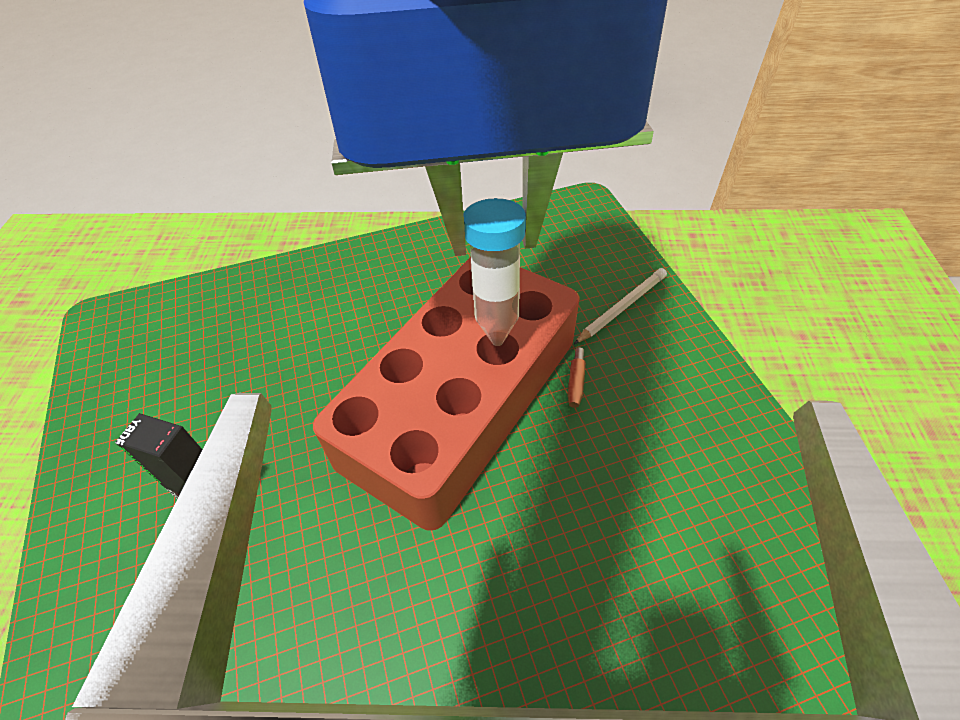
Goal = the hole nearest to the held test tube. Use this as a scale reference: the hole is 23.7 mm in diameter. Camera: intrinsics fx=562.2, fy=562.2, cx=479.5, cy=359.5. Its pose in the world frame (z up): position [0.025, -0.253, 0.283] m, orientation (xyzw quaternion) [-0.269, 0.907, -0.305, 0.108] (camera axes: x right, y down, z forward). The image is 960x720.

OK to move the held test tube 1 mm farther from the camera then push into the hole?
No. Swing the held test tube's top 5° closer to the camera, pivoting on its lower end. Then make that move, and slide it straight in.

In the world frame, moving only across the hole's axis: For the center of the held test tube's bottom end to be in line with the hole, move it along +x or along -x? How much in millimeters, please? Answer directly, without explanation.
1 mm +x

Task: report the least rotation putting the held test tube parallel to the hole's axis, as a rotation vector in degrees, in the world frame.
[-4, -3, 0]

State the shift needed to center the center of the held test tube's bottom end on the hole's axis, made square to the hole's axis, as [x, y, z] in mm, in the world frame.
[0.7, -1.0, 0.0]

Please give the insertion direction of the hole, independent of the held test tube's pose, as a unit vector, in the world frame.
[0.00, 0.00, -1.00]

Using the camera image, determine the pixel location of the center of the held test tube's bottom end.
(497, 342)

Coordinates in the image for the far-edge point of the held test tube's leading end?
(497, 338)

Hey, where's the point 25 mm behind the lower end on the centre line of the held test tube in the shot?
(496, 308)

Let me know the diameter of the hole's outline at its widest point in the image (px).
43

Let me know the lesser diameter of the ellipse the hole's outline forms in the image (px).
33

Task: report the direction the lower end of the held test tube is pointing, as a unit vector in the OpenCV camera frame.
[0.04, 0.68, 0.73]

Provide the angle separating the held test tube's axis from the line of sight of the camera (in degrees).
45

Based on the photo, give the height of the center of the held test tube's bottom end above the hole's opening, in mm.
6

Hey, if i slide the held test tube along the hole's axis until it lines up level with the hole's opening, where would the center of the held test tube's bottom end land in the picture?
(497, 349)

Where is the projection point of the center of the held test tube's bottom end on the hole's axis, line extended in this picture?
(497, 340)

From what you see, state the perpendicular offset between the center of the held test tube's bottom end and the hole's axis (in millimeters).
1
